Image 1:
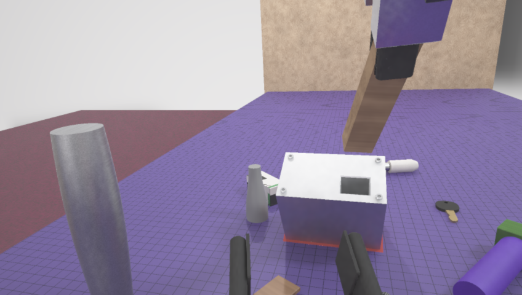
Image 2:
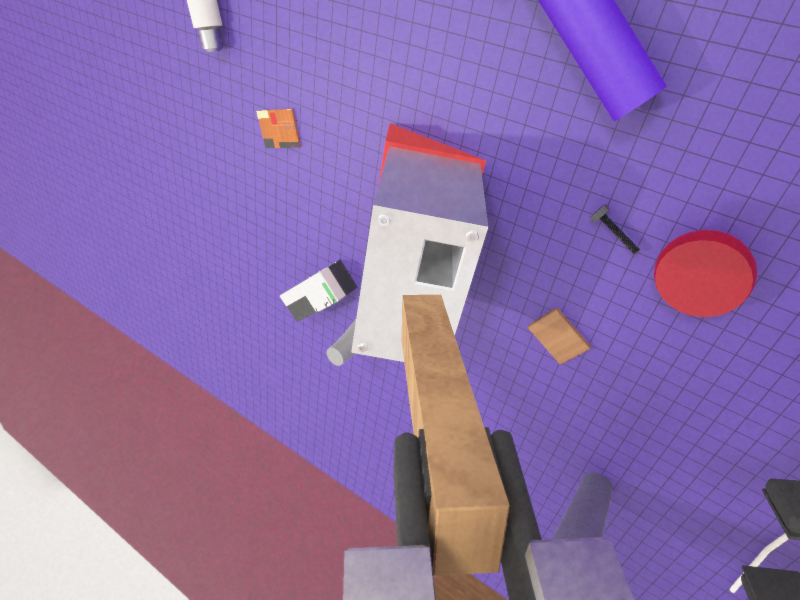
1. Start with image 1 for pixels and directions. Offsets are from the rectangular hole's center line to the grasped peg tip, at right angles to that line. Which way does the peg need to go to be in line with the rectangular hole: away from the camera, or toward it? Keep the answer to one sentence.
It needs to go toward the camera.
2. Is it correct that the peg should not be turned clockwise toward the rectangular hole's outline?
No
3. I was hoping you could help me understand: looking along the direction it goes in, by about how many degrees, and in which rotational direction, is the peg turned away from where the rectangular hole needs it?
9° counterclockwise
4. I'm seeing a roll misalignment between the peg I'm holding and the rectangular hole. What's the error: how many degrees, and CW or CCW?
9° CCW
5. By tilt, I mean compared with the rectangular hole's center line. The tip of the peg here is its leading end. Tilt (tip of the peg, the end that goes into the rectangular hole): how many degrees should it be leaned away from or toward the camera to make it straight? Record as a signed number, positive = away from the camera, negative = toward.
-6°
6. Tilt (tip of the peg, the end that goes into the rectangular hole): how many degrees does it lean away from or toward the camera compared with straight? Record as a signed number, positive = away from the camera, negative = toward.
6°
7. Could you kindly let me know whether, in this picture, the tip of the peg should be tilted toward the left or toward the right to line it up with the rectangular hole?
The tip should be tilted toward the right.
